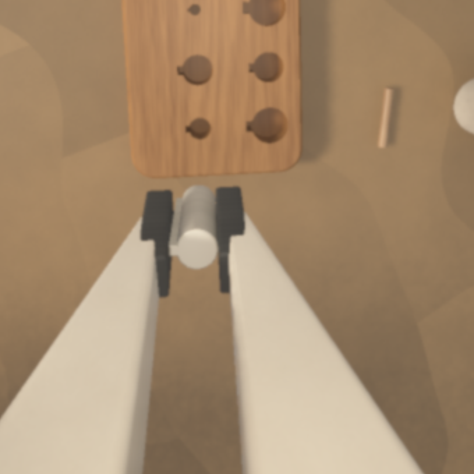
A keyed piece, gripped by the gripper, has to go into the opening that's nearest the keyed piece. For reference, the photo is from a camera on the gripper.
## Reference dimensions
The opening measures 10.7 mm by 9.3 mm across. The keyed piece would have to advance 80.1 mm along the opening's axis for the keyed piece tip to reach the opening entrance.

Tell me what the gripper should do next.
It's lined up and straight, so slide it straight in.
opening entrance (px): (200, 128)
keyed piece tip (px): (198, 200)
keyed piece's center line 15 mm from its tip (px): (197, 225)
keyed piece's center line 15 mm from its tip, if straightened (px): (198, 225)
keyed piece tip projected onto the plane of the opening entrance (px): (200, 128)
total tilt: 0.3°
